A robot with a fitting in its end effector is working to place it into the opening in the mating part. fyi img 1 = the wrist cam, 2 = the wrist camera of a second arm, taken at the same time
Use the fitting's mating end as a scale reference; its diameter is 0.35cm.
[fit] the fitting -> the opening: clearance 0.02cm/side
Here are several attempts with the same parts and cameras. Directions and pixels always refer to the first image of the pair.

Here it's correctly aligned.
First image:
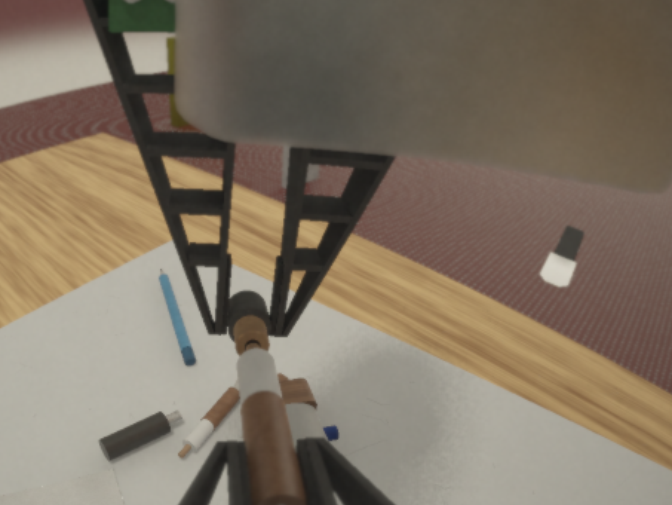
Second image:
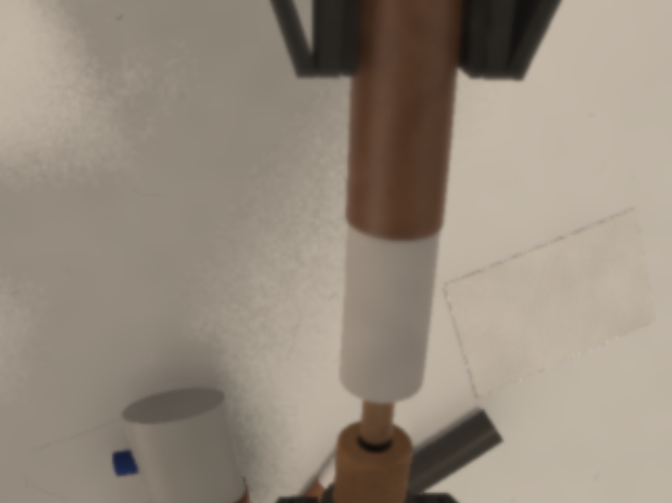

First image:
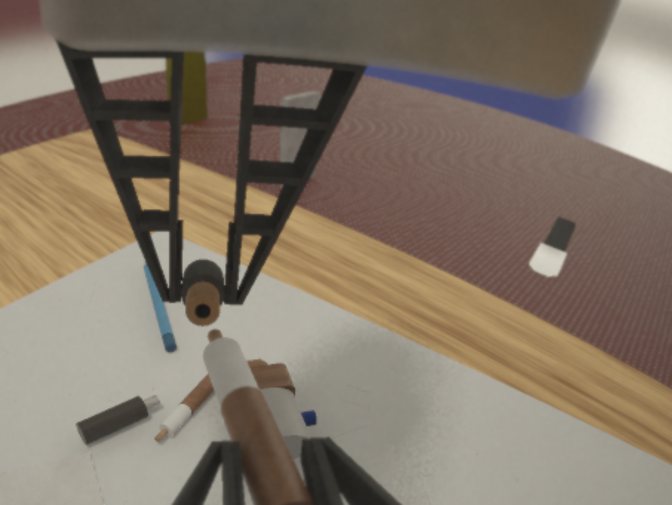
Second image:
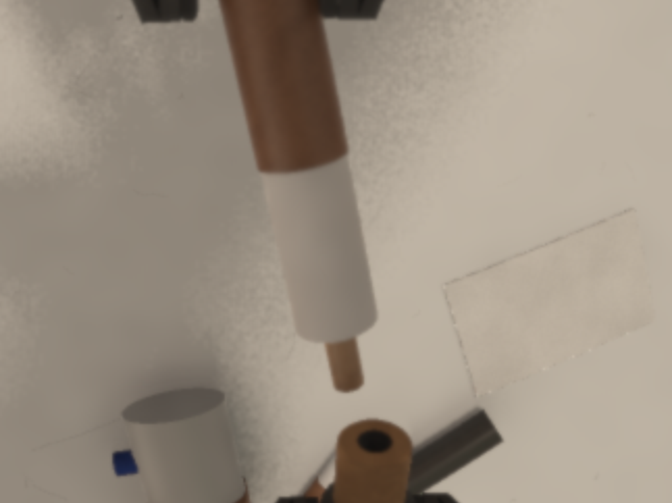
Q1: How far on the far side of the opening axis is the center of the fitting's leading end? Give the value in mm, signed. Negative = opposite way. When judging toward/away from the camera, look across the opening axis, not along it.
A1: 3.7

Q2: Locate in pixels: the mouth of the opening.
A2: [202, 311]

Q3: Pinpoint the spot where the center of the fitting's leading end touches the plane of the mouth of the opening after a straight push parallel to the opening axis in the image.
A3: [214, 325]

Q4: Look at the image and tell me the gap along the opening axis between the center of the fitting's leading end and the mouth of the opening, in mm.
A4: 5.4 mm
